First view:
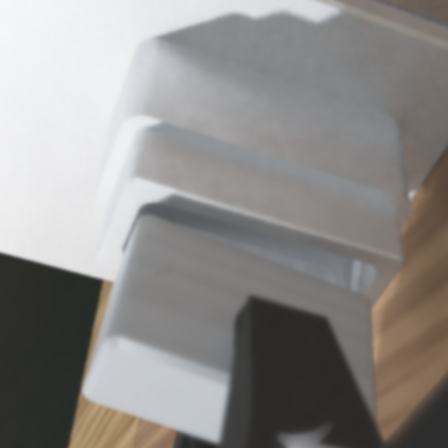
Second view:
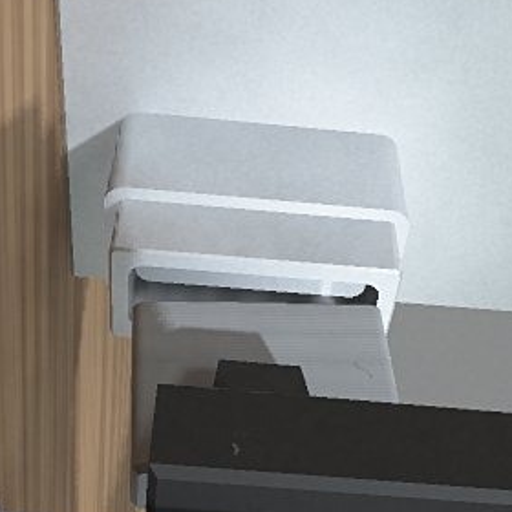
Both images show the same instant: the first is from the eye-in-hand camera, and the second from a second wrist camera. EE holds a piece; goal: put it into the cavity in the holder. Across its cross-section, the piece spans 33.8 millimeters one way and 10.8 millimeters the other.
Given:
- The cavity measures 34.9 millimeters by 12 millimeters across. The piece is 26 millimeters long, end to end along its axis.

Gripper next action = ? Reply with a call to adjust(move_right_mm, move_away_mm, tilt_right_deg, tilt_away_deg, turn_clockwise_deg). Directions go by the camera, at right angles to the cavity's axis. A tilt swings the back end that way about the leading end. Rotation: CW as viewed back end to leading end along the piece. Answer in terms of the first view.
adjust(0.6, 0.0, 3, 8, -1)
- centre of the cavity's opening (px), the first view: [251, 262]
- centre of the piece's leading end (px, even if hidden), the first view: [246, 281]
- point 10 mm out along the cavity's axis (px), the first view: [249, 316]
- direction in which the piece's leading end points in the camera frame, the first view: [0.04, -0.58, 0.81]
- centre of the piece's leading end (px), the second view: [255, 323]
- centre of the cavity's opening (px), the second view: [252, 306]
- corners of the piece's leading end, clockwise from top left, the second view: [139, 300], [374, 304], [361, 344], [137, 341]
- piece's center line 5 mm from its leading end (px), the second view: [258, 352]
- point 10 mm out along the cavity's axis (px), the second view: [250, 358]
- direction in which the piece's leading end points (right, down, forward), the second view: [-0.08, -0.78, 0.62]
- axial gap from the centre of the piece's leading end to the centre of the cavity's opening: 4 mm
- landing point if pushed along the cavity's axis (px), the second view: [255, 305]
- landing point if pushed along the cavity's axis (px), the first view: [247, 263]
